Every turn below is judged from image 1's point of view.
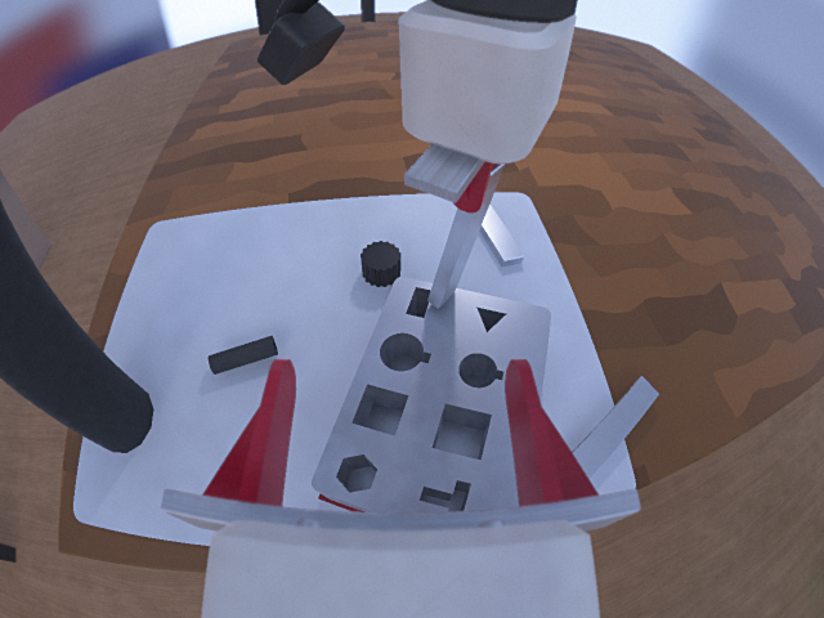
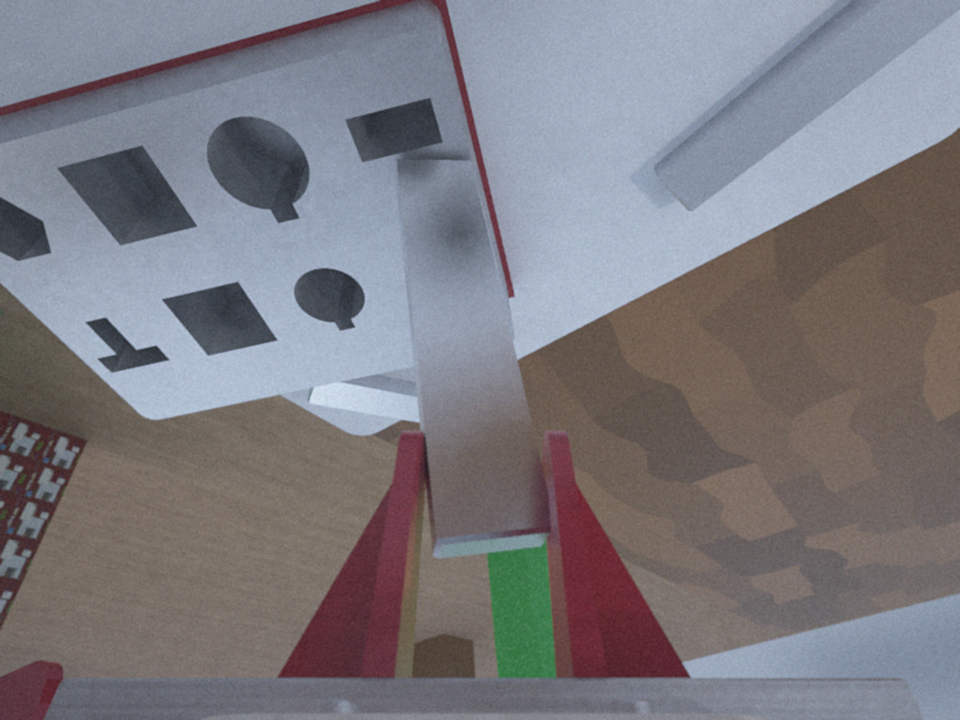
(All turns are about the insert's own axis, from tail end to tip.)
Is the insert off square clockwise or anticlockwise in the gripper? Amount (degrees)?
8 degrees clockwise

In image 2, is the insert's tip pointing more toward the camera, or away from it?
away

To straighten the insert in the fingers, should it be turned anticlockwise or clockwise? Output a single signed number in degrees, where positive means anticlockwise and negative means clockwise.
8
